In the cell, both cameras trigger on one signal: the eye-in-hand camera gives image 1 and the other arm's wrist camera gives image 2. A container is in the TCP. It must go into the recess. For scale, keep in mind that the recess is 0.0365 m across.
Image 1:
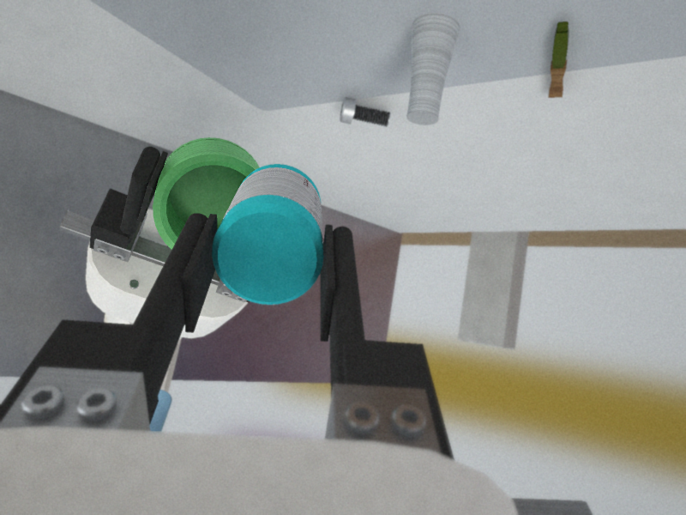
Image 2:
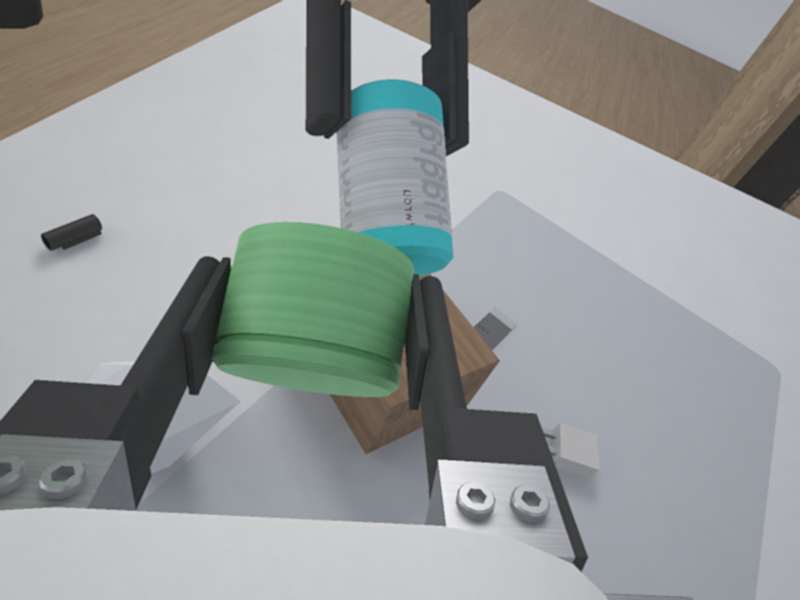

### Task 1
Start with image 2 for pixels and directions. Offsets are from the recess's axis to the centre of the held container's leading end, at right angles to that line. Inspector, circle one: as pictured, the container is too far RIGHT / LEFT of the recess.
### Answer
Right
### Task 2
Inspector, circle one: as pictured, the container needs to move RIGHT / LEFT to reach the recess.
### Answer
Left
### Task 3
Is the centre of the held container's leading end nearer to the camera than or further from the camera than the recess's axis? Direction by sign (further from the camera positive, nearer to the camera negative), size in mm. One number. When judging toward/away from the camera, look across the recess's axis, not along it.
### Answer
14.1
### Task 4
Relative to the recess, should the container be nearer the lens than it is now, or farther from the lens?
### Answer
Nearer
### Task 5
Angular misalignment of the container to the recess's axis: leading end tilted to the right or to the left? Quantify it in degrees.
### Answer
Right, 12°
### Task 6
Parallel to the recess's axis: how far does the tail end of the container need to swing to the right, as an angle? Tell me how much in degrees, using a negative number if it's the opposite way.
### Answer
12
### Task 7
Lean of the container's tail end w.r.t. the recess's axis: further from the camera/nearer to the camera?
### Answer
Nearer
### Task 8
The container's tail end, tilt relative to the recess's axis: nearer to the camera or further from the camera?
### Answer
Nearer
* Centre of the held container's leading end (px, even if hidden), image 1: [279, 204]
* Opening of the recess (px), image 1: [215, 212]
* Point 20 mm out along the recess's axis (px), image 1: [218, 231]
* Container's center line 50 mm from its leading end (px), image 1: [268, 257]
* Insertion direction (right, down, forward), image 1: [-0.27, -0.42, 0.87]
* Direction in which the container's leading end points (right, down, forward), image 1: [-0.06, -0.42, 0.91]
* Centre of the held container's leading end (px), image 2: [398, 267]
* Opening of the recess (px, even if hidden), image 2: [327, 259]
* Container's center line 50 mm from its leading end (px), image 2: [388, 109]
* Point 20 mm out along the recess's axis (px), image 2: [339, 190]
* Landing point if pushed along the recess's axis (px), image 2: [396, 286]
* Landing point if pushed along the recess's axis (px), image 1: [277, 199]
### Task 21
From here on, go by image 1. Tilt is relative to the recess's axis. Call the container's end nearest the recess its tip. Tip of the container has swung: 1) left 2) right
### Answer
2
